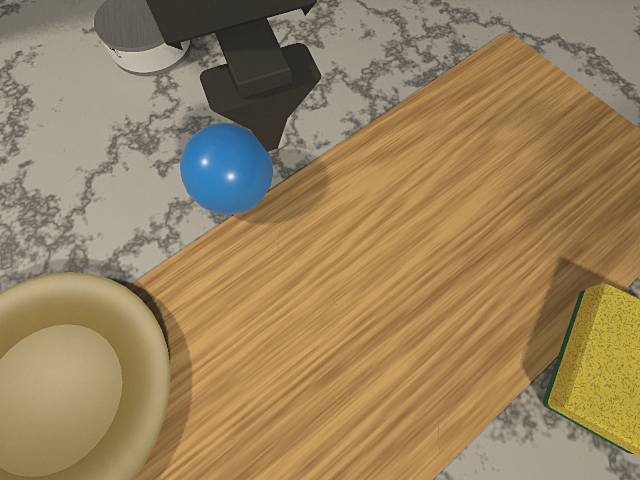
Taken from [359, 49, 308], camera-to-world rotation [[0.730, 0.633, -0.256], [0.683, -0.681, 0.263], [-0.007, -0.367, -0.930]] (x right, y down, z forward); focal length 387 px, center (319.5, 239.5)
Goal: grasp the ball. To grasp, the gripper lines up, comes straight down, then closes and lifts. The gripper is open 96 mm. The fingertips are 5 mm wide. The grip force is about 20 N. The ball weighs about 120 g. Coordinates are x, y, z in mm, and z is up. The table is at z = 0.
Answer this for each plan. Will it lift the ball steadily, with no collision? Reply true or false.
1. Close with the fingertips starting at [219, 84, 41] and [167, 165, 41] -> true
